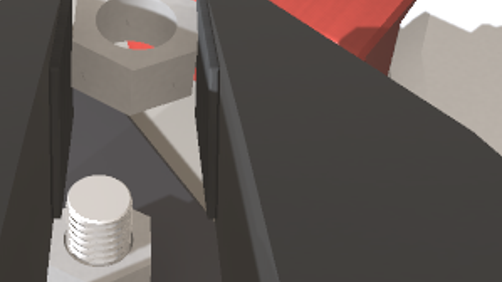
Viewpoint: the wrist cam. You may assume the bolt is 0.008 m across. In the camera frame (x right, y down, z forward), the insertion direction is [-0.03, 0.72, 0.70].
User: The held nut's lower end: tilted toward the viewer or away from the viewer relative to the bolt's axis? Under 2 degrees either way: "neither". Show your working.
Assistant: If it were straight, the held nut would be seen about 46° from end-on
It's seen about 46° from end-on
Its top leans 46 - 46 = 0°
Final answer: neither

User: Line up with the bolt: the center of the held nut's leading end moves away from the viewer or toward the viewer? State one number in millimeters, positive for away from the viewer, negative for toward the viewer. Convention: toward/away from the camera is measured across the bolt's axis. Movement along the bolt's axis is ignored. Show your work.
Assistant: Lower end at [132, 68], bolt at [99, 197]
Gap along the axis ≈ 23.9 mm
Pushed straight on, it lands at [126, 214]
Its miss has a component of 15.4 px toward the viewer
Scale that way ≈ 6.42 px/mm
Offset = 15.4 / 6.42 = 2.4 mm
Final answer: 2.4

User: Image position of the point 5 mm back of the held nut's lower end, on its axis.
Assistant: [135, 34]

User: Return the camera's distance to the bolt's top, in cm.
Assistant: 18.3 cm

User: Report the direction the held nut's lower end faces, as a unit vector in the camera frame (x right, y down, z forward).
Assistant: [-0.07, 0.71, 0.70]

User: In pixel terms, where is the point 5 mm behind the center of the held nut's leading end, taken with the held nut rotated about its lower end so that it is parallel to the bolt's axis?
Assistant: [133, 34]

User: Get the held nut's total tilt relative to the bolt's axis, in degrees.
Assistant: 2 degrees
